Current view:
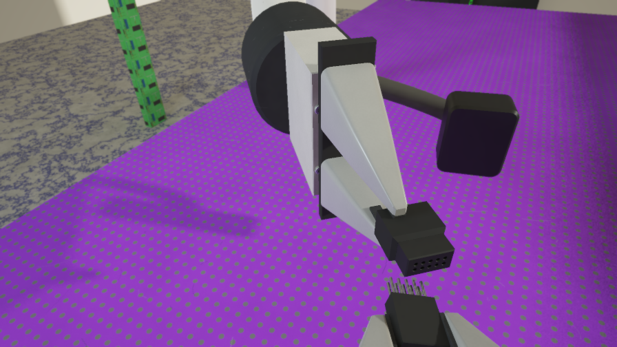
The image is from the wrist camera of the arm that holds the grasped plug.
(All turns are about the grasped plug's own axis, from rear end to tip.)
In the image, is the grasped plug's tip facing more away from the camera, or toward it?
Away

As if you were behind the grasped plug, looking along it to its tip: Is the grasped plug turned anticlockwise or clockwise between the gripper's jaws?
Clockwise
